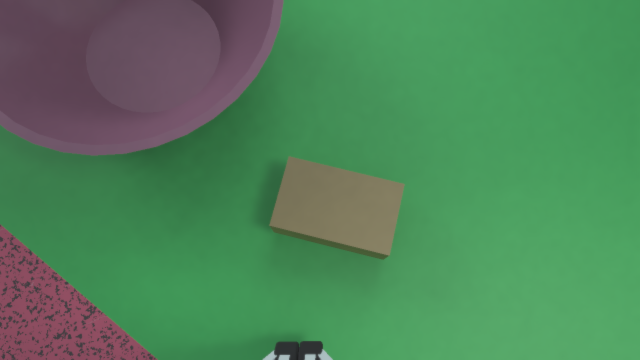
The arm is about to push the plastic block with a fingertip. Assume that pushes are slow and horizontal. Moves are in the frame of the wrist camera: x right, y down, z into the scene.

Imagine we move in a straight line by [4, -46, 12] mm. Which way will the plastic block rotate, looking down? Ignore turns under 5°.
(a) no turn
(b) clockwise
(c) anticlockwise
b
